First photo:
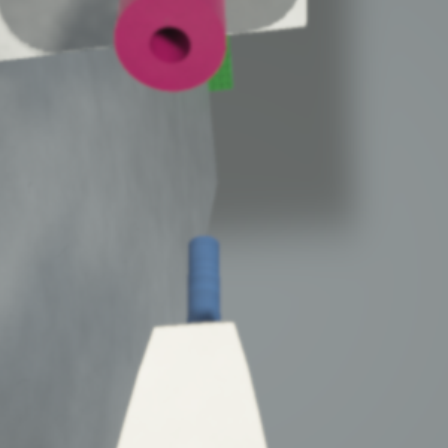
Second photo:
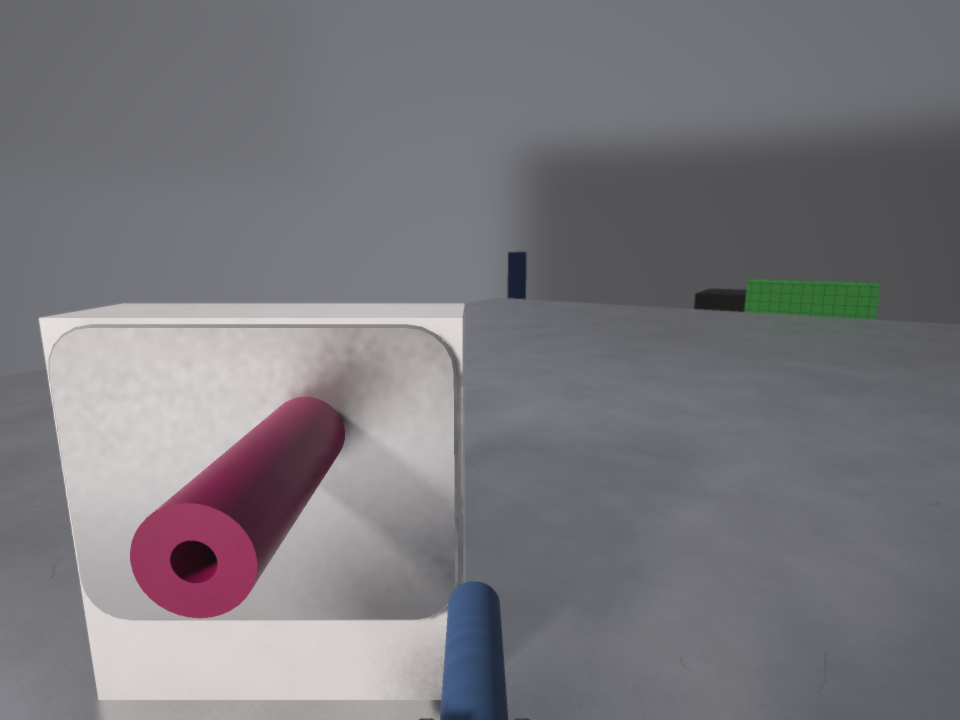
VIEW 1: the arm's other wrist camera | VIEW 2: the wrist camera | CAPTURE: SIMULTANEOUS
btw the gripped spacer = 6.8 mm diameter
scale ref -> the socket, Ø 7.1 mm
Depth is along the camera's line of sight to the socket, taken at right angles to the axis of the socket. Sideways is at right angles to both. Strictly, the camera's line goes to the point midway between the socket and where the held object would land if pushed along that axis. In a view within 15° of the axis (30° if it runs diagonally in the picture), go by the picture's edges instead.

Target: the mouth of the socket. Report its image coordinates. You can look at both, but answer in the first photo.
x=170, y=45
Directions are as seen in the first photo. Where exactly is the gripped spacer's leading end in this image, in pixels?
x=203, y=245
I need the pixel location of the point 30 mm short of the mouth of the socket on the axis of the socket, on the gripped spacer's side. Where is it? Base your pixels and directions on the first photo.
x=161, y=175
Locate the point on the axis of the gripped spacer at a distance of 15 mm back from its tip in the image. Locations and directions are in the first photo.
x=203, y=304
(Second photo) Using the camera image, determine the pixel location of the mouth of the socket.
x=193, y=562
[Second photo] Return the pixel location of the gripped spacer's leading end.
x=474, y=604
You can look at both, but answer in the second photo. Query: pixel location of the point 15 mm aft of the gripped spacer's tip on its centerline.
x=474, y=693
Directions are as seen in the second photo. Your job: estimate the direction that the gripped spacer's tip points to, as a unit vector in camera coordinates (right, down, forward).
[0.00, -0.19, 0.98]
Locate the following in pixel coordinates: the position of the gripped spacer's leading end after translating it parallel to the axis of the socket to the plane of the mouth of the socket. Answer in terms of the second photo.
x=474, y=559
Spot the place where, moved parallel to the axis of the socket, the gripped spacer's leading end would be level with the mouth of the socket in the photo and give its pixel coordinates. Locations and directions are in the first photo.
x=204, y=207
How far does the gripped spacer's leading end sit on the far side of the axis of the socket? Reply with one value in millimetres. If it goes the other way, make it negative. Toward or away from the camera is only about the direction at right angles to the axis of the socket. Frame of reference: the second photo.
-17.7
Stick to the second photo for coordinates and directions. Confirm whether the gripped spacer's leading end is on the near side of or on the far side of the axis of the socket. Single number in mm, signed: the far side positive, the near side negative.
-17.7
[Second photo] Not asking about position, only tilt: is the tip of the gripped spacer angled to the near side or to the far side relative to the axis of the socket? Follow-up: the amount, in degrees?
0°
